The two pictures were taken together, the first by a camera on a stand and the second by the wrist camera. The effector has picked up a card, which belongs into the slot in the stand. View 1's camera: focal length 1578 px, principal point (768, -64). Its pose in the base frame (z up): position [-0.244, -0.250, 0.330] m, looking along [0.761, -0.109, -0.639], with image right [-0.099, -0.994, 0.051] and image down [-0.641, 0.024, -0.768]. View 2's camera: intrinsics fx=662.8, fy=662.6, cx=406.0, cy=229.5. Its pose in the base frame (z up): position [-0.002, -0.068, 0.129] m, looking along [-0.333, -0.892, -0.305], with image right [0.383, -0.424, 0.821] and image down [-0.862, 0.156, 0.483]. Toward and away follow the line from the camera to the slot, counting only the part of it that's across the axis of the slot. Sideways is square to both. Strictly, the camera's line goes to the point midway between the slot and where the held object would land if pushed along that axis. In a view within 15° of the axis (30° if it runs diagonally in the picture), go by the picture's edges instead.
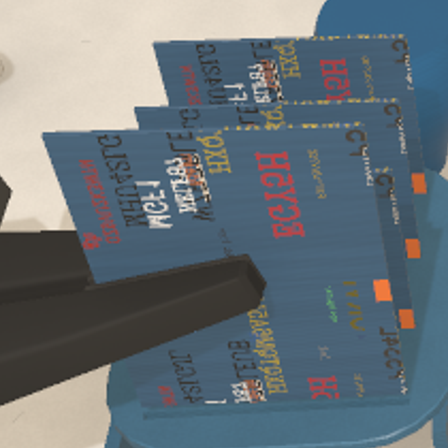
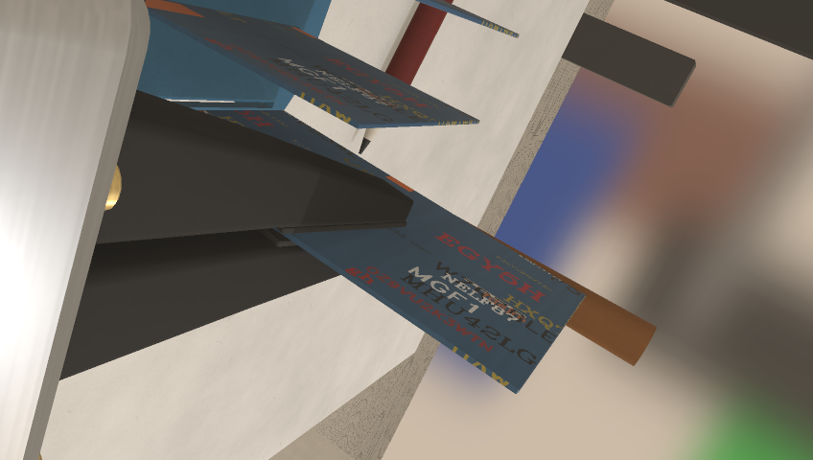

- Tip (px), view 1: (276, 399)
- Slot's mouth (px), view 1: (278, 408)
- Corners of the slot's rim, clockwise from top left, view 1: (148, 412), (407, 397), (406, 404), (146, 419)
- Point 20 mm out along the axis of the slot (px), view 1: (263, 351)
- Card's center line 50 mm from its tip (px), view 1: (237, 254)
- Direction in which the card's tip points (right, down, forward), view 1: [-0.06, 0.74, 0.67]
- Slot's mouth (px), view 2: (197, 103)
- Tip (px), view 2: (209, 111)
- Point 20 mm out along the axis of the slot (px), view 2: (266, 144)
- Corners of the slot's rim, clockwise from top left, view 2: (93, 97), (272, 102), (270, 108), (91, 105)
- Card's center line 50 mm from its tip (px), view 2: (396, 231)
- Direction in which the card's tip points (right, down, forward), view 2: [-0.81, -0.51, 0.29]
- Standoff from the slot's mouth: 0.4 cm
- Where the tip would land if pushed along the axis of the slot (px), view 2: (197, 104)
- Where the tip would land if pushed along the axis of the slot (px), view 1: (278, 409)

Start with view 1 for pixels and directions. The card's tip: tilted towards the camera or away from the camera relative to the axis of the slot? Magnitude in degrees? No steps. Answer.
Away, 2.2 deg

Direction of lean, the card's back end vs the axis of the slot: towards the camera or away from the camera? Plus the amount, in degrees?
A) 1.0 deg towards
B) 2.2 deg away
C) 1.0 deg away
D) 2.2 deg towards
D

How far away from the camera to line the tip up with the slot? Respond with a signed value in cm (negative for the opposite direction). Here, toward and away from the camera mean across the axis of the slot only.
0.0
